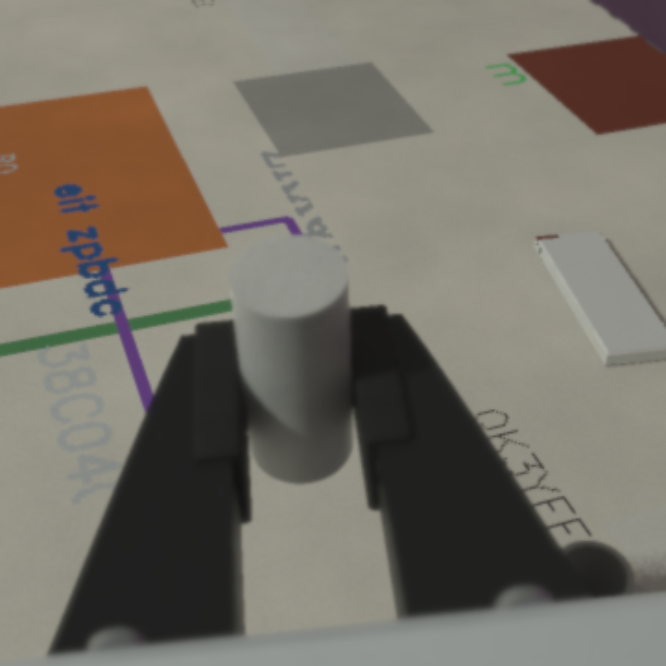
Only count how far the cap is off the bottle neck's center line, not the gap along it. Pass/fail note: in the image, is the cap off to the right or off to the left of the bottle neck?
Off to the left

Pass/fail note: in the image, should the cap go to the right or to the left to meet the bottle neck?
To the right

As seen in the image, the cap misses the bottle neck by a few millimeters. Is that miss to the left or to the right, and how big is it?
To the left, 37.7 mm

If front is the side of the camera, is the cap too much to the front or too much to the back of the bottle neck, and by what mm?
Too much to the back, 12.9 mm.

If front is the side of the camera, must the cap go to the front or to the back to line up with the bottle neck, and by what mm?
To the front, 12.9 mm.

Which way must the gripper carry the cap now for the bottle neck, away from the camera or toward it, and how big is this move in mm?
Toward the camera, 12.9 mm.
